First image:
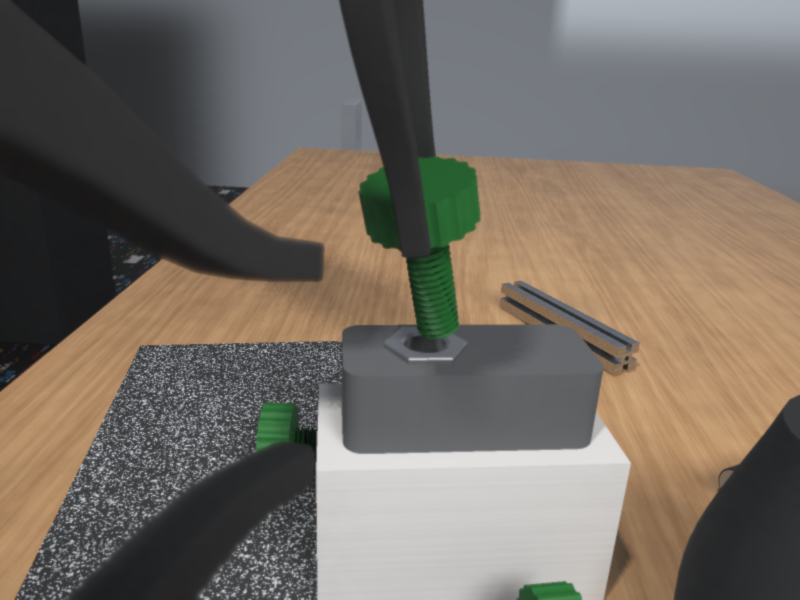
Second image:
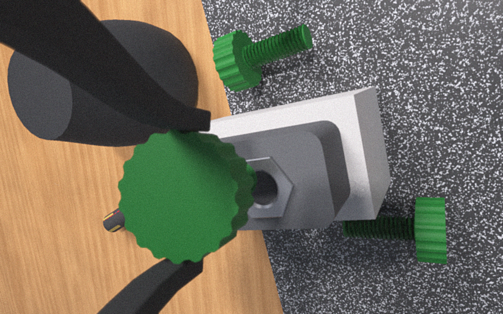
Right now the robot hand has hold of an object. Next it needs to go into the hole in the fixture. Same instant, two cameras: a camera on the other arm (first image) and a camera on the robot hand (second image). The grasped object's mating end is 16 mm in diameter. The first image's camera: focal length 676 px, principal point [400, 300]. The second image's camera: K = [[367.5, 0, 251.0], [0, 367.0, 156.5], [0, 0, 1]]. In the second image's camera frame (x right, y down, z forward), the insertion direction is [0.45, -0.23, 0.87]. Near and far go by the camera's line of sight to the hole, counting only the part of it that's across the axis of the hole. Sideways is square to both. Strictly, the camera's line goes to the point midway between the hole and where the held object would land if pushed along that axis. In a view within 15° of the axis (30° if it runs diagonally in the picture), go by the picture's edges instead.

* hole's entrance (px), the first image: [425, 341]
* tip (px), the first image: [438, 326]
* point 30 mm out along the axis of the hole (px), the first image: [430, 268]
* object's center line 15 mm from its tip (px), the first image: [433, 292]
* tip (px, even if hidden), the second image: [240, 179]
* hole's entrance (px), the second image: [260, 189]
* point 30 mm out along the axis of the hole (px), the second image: [227, 212]
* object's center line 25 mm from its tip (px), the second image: [218, 185]
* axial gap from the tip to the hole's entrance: 10 mm
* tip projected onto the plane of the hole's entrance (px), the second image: [250, 173]
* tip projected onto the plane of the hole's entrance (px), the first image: [436, 350]

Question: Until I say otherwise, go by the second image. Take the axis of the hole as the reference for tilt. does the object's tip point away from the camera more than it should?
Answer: yes

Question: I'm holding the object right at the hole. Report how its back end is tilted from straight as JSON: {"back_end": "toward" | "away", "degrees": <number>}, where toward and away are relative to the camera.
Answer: {"back_end": "toward", "degrees": 15}

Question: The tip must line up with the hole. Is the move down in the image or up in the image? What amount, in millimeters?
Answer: 8 mm down

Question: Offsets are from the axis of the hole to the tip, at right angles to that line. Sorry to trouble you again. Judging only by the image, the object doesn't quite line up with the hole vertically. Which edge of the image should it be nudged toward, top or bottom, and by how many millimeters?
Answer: Bottom, 8 mm

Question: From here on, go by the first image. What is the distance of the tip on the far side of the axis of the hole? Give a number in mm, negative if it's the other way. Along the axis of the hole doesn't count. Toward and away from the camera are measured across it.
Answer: -7

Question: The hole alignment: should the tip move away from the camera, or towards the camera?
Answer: away
